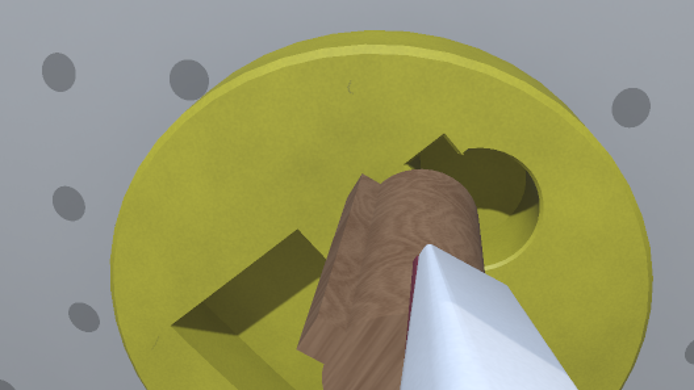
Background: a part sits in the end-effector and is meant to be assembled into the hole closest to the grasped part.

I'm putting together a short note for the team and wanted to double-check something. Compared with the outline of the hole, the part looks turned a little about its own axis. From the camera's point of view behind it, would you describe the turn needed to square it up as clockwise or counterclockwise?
Clockwise
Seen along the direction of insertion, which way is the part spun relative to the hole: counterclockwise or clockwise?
It's spun counterclockwise.
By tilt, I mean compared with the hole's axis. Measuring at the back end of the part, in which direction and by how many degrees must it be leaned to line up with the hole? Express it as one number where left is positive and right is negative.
-3°
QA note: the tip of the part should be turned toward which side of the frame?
Left
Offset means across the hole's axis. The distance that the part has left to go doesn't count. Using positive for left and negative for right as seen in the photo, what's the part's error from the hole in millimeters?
+14 mm
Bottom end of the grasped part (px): [420, 223]
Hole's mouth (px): [477, 212]
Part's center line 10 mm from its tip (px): [419, 241]
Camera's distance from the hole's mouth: 17.1 cm
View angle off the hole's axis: 24°
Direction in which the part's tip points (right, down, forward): [0.04, -0.25, 0.97]
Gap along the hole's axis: 4 mm
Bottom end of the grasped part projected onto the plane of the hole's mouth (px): [420, 216]
